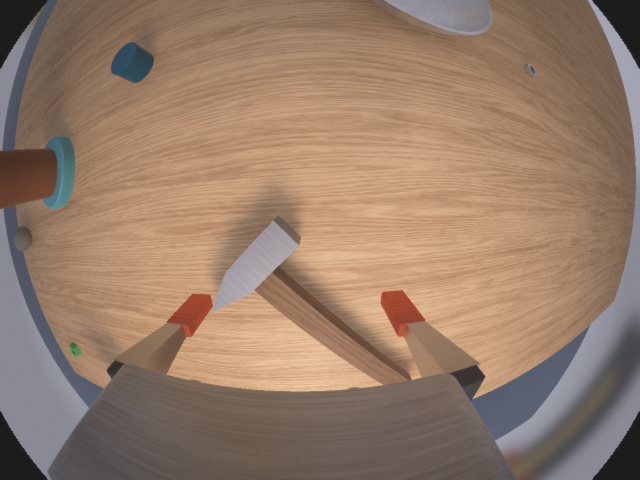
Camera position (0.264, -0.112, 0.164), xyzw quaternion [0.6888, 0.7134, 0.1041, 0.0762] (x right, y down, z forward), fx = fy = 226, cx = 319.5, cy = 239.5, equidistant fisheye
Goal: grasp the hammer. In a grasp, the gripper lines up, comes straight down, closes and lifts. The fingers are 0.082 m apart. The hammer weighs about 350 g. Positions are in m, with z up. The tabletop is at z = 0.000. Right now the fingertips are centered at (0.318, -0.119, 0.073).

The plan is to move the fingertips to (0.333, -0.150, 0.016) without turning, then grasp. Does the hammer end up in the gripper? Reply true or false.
true

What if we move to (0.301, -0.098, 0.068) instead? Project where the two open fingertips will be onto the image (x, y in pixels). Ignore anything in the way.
(252, 267) and (421, 261)

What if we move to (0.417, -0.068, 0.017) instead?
(311, 364) and (398, 357)
